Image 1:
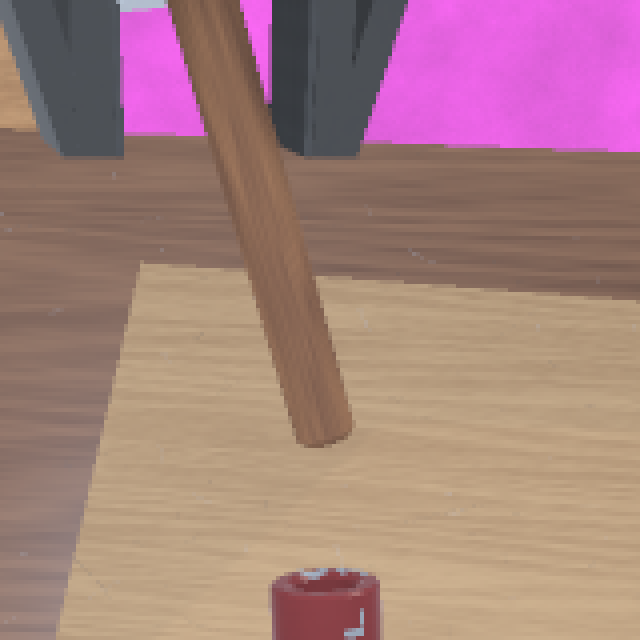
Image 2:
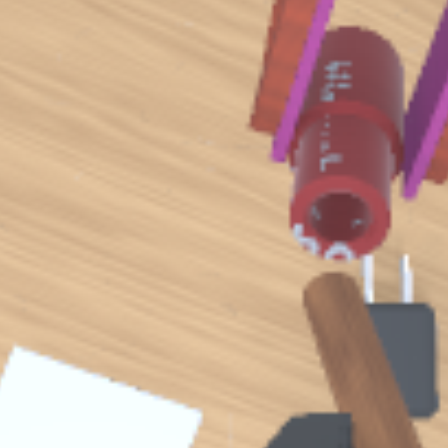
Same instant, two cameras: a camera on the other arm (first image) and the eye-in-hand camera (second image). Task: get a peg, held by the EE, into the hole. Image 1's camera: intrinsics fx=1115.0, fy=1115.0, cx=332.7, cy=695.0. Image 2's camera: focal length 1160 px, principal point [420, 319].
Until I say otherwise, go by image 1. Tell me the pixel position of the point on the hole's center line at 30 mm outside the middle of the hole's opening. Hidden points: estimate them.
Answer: [313, 277]
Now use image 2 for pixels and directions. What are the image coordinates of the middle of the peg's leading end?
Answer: [329, 291]
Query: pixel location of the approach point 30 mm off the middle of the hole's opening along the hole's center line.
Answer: [325, 401]
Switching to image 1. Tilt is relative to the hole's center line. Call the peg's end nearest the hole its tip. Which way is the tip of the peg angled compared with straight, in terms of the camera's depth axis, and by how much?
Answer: Away from the camera, 6°
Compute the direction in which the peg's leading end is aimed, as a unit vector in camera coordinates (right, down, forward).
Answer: [0.27, 0.86, 0.44]
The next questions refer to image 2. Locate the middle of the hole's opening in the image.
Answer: [339, 221]
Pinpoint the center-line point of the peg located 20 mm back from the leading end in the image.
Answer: [374, 417]
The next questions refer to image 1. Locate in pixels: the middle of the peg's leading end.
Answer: [327, 440]
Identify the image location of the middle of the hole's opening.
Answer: [324, 581]
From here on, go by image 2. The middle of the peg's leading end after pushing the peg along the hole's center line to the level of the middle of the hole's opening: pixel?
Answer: [335, 211]
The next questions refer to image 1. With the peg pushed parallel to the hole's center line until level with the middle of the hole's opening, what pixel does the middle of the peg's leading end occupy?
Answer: [332, 583]
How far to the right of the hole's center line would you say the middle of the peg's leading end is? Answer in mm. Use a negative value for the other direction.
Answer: 0.8
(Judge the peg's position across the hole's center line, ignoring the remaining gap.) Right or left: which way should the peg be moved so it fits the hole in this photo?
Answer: left
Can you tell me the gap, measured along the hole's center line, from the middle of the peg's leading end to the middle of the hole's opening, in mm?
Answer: 14.7 mm
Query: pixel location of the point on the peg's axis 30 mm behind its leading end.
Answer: [235, 114]
